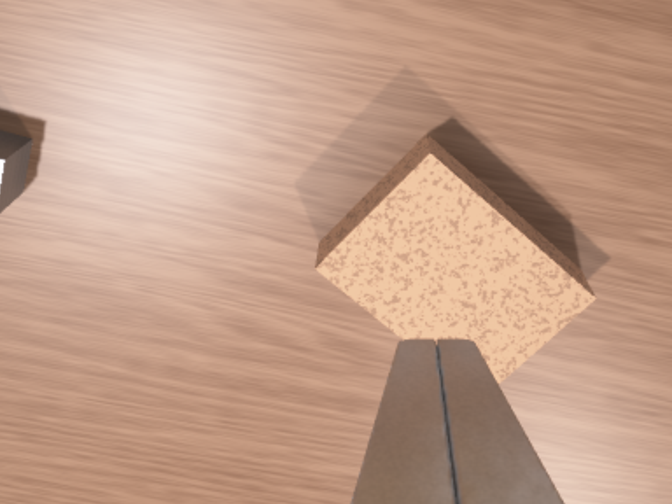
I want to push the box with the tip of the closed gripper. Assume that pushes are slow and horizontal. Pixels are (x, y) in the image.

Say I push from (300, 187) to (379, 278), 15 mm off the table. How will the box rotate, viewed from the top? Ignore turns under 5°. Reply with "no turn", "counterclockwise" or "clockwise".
counterclockwise
